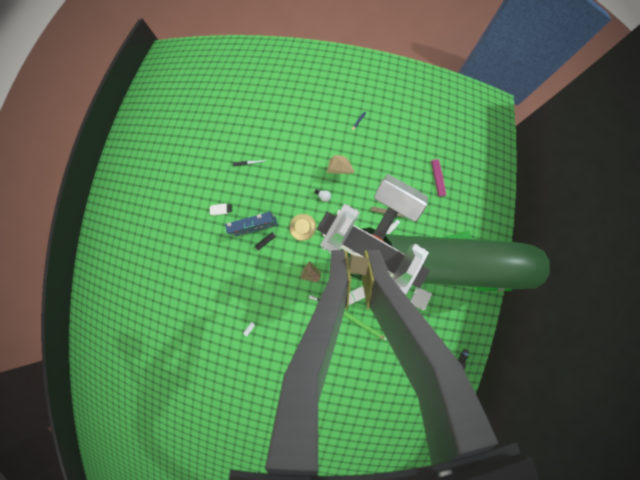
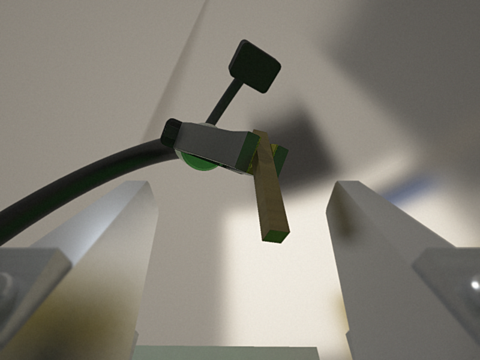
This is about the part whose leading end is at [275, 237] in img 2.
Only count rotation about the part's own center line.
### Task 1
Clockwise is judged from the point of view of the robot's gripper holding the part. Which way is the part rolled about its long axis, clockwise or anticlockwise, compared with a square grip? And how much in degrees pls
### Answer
12 degrees clockwise
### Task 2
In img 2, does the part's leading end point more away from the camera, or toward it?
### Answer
Toward
